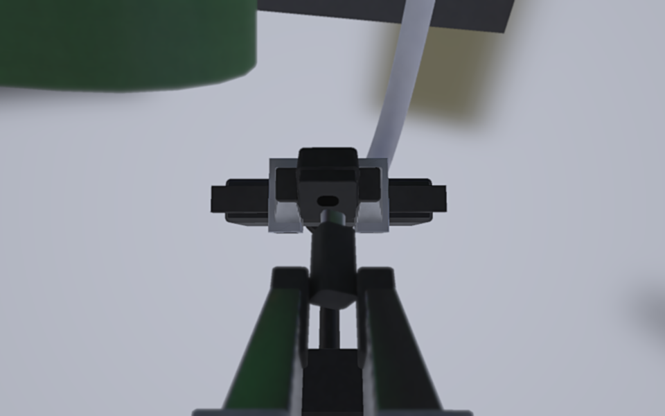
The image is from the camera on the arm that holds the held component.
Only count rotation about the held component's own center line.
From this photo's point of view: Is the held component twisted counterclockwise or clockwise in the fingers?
clockwise

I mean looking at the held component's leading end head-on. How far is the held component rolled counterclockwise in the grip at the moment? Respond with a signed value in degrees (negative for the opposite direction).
+26.1
